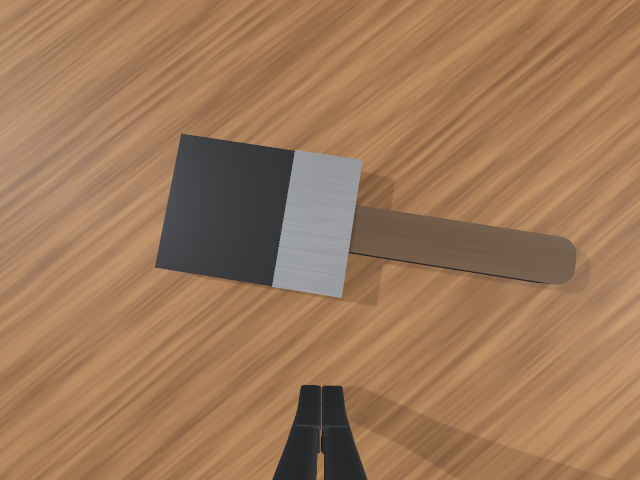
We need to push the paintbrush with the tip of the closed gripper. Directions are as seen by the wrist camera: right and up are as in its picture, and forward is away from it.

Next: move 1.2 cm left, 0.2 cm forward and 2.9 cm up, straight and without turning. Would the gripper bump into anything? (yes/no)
no

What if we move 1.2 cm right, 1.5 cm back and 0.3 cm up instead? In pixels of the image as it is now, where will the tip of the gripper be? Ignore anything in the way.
(358, 411)
